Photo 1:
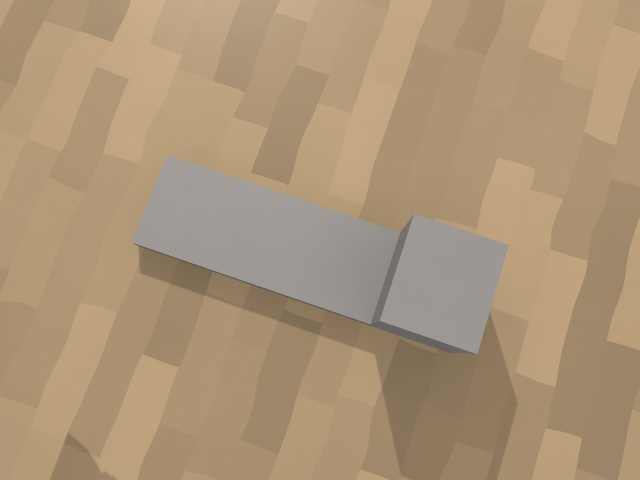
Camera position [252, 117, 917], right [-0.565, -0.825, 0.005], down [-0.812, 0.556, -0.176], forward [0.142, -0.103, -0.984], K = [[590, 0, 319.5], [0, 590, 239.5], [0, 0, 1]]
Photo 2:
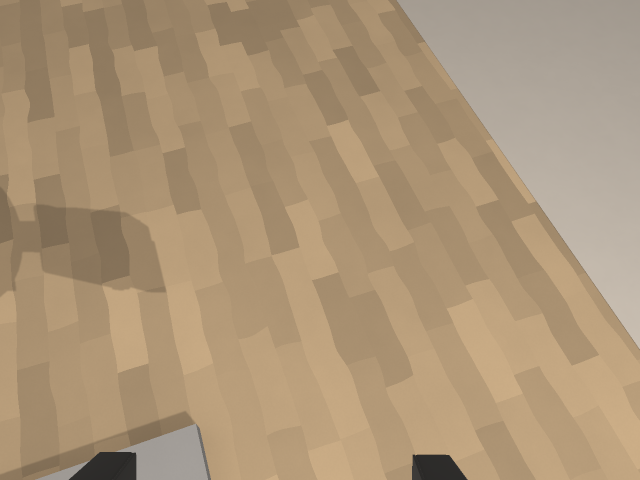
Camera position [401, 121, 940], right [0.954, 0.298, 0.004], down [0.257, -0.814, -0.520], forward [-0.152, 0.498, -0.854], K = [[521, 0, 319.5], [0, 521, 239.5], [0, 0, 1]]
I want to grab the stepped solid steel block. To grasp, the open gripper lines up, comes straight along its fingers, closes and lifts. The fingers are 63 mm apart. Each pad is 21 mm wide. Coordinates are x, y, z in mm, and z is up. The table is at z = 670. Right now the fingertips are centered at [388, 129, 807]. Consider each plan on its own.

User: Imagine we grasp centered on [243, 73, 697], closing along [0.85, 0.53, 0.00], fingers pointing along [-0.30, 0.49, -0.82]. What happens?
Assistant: It's held firmly, and lifts cleanly.

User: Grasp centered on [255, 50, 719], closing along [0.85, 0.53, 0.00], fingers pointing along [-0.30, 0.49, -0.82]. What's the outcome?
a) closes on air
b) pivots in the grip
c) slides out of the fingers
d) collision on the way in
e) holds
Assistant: a

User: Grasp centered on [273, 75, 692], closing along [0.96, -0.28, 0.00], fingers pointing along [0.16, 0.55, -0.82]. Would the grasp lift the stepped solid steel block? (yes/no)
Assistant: no

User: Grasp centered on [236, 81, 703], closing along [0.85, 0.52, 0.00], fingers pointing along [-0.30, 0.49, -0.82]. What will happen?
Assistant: It's held firmly, and lifts cleanly.

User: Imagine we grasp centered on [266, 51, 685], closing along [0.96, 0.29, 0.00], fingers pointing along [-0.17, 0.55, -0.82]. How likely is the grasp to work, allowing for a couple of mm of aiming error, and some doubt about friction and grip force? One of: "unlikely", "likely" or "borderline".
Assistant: unlikely

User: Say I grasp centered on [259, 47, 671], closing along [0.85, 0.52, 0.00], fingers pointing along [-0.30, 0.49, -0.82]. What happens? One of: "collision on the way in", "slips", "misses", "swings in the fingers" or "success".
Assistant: collision on the way in

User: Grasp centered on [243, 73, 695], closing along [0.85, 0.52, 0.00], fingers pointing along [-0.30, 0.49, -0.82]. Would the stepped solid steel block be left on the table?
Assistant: No

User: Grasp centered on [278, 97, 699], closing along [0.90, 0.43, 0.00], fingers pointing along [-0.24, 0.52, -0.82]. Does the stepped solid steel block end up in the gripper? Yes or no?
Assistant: No

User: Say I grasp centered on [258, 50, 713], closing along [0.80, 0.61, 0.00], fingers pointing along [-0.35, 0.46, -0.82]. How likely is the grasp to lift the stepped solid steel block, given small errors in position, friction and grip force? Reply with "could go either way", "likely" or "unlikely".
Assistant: could go either way
